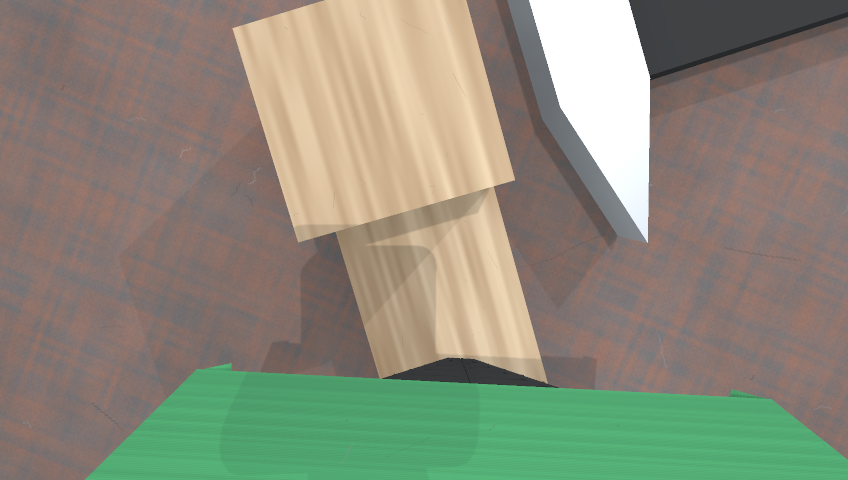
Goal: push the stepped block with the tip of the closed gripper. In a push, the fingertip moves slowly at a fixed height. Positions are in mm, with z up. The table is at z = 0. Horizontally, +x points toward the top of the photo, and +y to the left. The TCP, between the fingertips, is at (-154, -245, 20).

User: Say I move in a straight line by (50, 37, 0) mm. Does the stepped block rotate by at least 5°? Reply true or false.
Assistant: true

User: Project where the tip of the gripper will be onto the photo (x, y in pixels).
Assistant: (325, 189)

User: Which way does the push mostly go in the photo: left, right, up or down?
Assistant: up

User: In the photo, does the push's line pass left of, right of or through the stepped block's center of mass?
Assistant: Left of it
